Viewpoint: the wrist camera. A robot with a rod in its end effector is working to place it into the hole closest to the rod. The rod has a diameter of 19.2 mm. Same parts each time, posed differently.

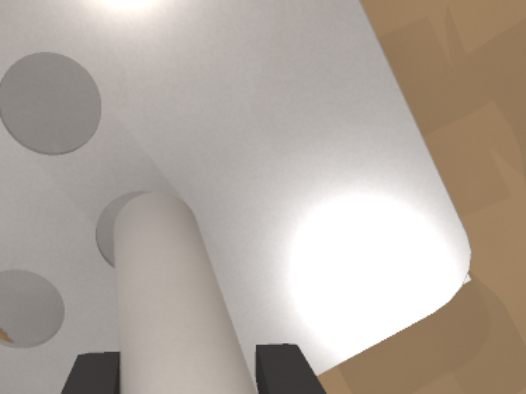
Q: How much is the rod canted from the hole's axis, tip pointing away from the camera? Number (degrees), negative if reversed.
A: 0

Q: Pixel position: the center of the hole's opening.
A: (142,235)

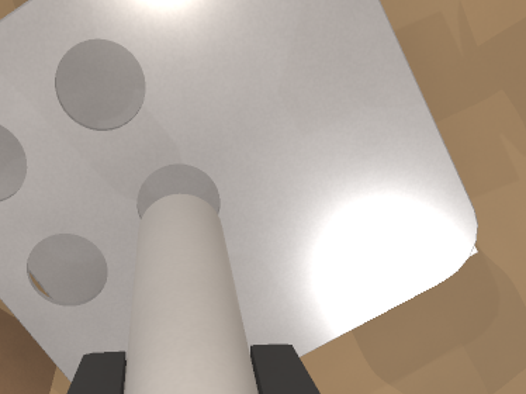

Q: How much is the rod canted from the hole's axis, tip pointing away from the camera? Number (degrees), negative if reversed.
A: 0

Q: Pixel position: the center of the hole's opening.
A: (178,204)

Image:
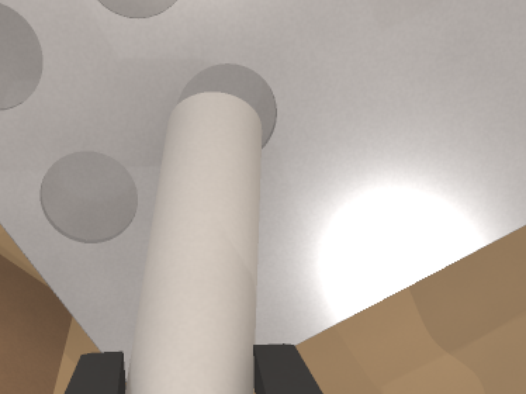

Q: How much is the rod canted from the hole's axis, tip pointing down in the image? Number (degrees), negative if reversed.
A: -28

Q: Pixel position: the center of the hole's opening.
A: (226,115)

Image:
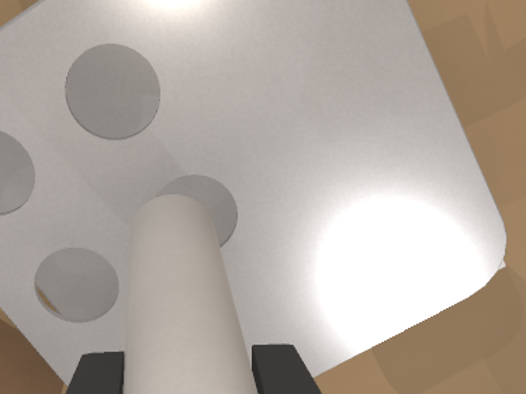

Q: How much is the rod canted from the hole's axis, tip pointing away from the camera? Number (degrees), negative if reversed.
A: 0

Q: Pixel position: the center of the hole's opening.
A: (194,216)
